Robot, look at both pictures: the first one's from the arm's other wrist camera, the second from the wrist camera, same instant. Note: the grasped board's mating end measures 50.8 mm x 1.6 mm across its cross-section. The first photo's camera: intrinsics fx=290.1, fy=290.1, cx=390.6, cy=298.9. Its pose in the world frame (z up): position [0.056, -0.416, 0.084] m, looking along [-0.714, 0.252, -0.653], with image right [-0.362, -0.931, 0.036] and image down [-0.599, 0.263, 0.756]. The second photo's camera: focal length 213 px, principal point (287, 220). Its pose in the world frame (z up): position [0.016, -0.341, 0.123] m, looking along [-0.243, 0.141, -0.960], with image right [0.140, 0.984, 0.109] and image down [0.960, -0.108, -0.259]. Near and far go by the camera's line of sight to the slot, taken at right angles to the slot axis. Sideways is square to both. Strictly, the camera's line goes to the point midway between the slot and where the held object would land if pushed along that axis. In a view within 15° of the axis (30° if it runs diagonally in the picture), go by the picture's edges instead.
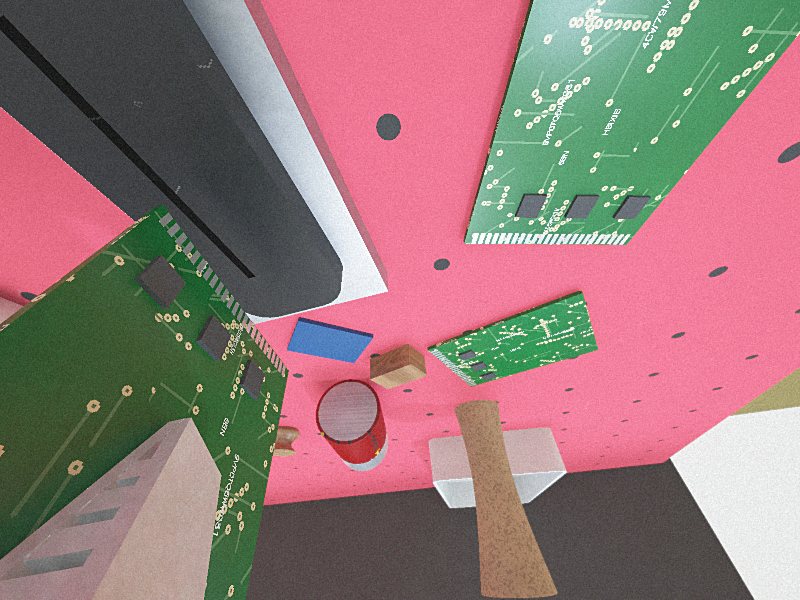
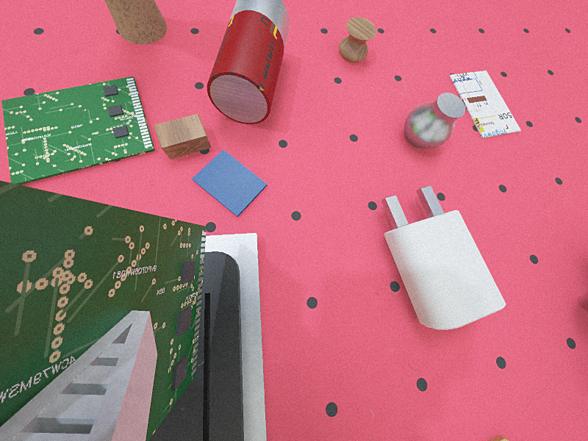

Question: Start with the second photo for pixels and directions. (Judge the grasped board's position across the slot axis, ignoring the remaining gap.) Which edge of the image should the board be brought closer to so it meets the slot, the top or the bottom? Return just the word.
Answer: bottom
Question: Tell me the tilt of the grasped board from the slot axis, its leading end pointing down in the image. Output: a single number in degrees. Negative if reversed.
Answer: -9
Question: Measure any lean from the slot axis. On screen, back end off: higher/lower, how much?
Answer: Lower, 9°
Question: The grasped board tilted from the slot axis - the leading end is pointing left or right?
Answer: Right
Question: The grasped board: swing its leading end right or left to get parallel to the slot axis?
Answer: Left
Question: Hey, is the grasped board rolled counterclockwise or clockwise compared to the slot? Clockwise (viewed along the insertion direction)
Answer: Clockwise
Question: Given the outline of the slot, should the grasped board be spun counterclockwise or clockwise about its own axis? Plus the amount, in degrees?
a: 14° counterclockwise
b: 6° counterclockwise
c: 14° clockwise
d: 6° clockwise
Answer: b
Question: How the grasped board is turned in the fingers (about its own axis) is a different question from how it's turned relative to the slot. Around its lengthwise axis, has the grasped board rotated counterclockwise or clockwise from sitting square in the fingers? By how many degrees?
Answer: 0°
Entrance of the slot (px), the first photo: (166, 190)
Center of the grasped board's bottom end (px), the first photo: (238, 307)
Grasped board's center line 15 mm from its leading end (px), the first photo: (215, 357)
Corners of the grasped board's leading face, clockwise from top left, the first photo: (158, 209), (166, 207), (288, 368), (283, 369)
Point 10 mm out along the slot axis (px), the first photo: (139, 219)
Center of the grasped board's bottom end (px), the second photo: (199, 297)
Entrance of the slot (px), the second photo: (206, 365)
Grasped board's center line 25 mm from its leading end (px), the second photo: (156, 322)
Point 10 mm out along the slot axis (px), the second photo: (199, 376)
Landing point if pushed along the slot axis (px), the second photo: (207, 295)
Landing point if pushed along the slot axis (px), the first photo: (250, 275)
